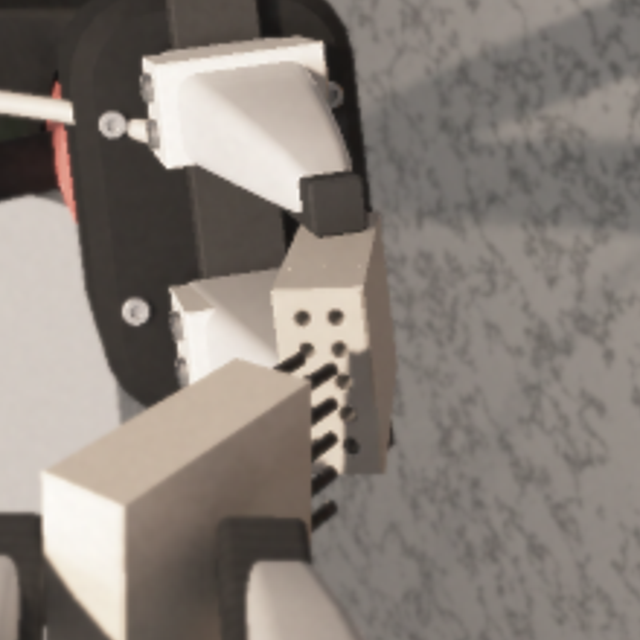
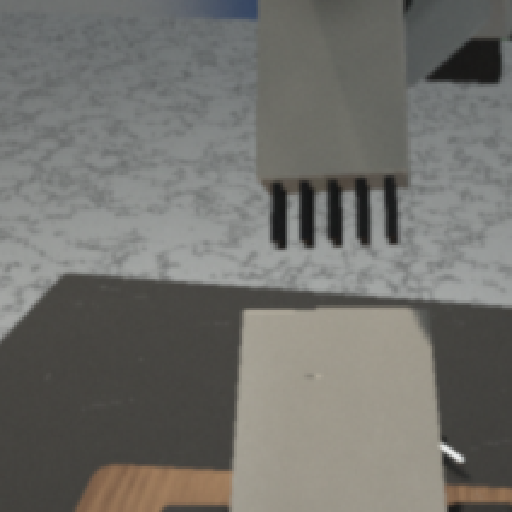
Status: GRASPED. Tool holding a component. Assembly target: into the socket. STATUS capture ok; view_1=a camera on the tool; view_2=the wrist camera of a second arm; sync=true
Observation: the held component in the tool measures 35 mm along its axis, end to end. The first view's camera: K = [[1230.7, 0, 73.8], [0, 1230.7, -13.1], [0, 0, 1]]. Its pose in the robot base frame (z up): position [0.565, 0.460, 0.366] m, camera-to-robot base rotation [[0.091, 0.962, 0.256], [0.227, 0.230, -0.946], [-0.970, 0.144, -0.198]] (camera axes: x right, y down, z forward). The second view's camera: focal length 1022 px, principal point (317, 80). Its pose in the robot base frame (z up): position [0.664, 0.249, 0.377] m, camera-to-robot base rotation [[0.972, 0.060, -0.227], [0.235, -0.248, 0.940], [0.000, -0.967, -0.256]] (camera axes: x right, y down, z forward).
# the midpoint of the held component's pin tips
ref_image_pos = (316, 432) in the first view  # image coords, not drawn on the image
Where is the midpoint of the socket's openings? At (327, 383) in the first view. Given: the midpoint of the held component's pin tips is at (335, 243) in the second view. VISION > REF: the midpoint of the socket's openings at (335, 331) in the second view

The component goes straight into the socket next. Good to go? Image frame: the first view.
Not yet. Swing the component's back end 23° right and 9° closer to the camera, pivoting on its leading end. Roll it 8° counterclockwise, as seen from its back end. Then push it straight in.
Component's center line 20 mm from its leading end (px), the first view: (195, 521)
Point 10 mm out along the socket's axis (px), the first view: (317, 421)
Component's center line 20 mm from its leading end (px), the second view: (333, 91)
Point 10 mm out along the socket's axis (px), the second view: (335, 260)
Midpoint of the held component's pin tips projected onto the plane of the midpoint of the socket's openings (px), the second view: (336, 332)
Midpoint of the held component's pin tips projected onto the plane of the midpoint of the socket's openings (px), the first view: (328, 383)
